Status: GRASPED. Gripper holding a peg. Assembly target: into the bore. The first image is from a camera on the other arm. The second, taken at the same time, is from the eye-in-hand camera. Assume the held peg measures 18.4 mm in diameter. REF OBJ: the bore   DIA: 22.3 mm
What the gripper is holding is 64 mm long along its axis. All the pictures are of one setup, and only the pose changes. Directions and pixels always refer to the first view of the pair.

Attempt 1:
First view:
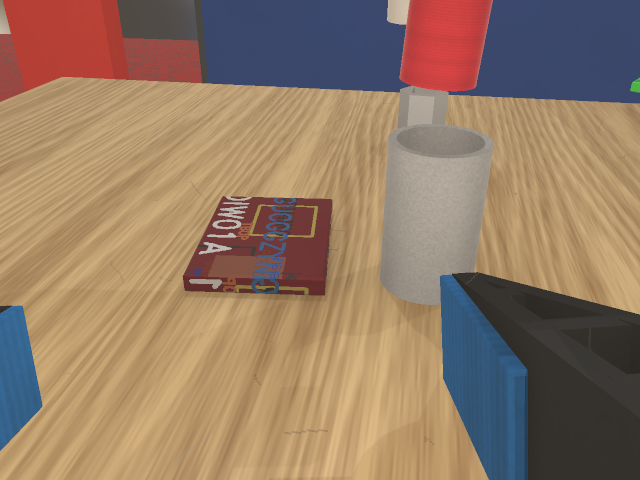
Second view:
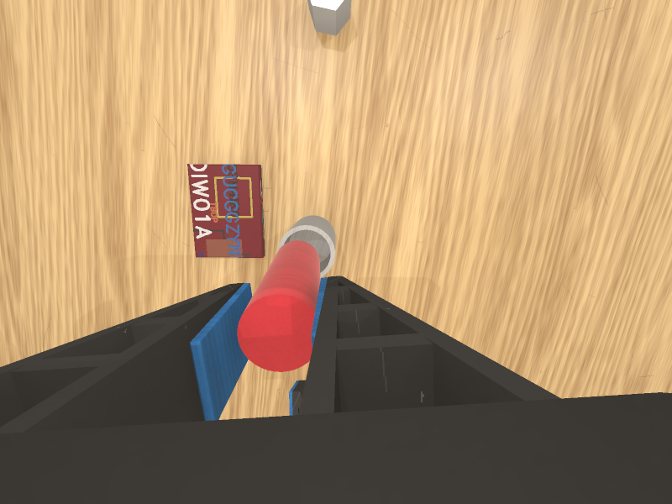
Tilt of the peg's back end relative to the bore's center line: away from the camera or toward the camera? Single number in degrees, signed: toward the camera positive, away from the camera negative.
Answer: -0.8
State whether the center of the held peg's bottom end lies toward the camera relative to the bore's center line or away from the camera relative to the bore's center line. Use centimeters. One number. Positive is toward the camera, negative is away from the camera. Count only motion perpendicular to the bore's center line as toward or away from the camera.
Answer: 0.06
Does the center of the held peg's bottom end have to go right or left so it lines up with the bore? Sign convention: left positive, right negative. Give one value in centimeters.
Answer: -0.22

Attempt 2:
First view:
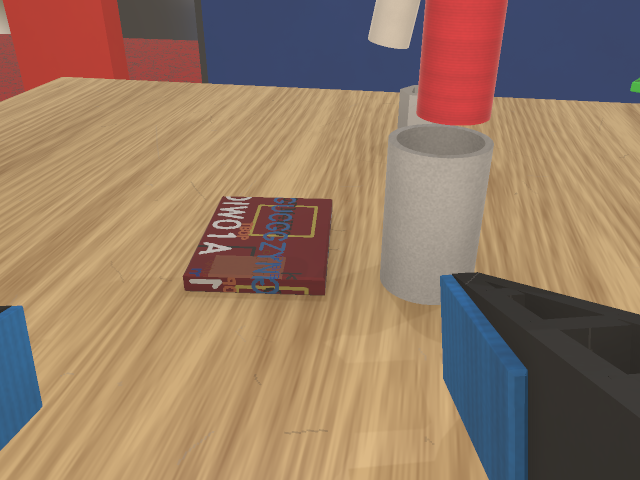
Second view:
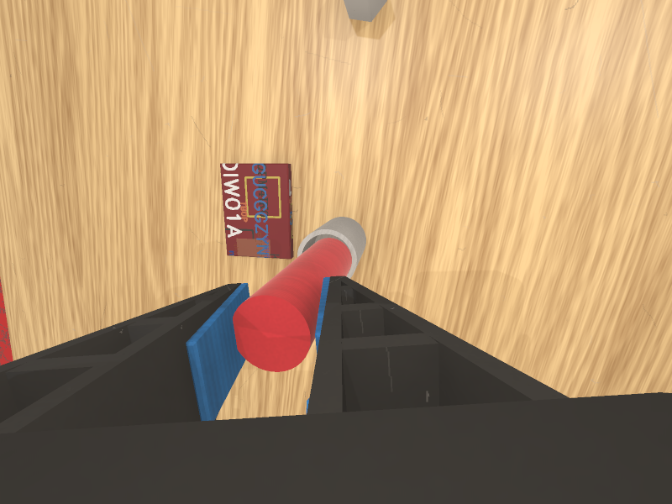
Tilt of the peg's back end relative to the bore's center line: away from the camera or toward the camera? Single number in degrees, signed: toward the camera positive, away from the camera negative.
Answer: 0.1
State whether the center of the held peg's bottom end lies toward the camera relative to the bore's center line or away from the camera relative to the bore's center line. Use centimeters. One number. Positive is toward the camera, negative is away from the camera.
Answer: -0.21
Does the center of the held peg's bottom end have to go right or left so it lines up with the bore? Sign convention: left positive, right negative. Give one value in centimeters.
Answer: 0.24

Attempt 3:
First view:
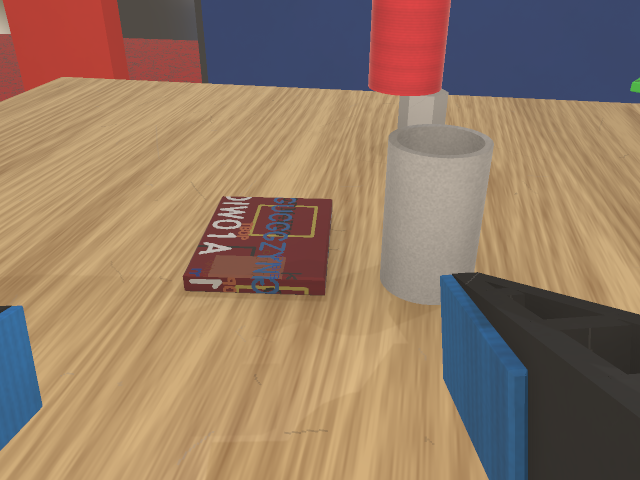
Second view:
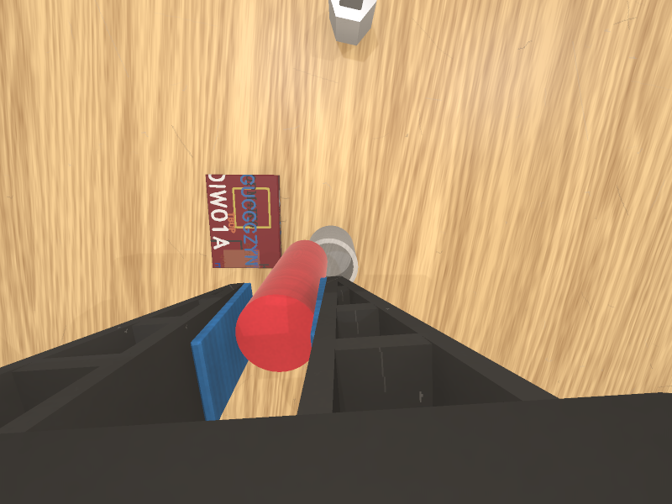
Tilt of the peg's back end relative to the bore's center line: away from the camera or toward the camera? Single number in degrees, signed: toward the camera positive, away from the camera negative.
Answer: -0.1
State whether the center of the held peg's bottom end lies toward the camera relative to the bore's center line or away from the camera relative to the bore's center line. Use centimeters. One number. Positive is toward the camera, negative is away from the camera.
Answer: -0.42
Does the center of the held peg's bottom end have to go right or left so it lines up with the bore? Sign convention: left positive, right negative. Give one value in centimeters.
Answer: -1.02
